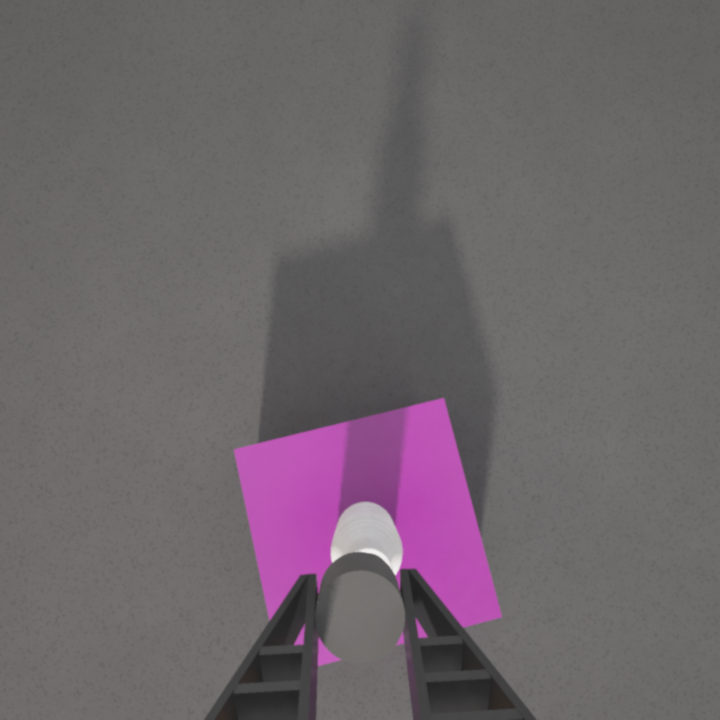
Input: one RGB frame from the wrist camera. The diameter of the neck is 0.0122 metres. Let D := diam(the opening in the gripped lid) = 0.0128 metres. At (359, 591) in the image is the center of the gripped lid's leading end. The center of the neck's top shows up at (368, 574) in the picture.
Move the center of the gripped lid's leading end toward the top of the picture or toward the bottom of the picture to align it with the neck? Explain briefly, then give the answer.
Leading end at (359, 591), neck at (368, 574)
Gap along the axis ≈ 19.2 mm
Pushed straight on, it lands at (359, 571)
Its miss has a component of 3.1 px toward the top of the picture
Scale that way ≈ 4.36 px/mm
Offset = 3.1 / 4.36 = 0.7 mm
=> down

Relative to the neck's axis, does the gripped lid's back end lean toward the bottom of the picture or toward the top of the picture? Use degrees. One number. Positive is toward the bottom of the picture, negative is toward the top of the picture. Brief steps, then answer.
Leading end at (359, 591)
10 mm back along its center line: (359, 609)
If it were straight, that would be at (359, 605)
The difference has a component of 3.8 px toward the bottom of the picture
At about 5.61 px/mm, that's 3.8 / 5.61 = 0.7 mm
Its back end leans asin(0.7 / 10) = 4° that way, so its leading end points toward the top of the picture
=> 4

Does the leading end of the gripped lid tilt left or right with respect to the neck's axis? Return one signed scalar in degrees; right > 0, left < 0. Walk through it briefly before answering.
Leading end at (359, 591)
10 mm back along its center line: (359, 609)
If it were straight, that would be at (359, 605)
The difference has a component of 0.8 px right
At about 5.33 px/mm, that's 0.8 / 5.33 = 0.2 mm
Its back end leans asin(0.2 / 10) = 1° that way, so its leading end points left
=> -1

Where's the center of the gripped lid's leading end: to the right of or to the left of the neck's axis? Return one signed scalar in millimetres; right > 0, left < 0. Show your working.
Leading end at (359, 591), neck at (368, 574)
Gap along the axis ≈ 19.2 mm
Pushed straight on, it lands at (359, 571)
Its miss has a component of 8.8 px left
Scale that way ≈ 4.18 px/mm
Offset = 8.8 / 4.18 = 2.1 mm
=> -2.1
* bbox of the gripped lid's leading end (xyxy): [319, 551, 398, 632]
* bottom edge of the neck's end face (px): (368, 601)
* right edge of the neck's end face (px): (393, 574)
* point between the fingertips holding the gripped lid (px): (359, 589)
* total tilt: 4°
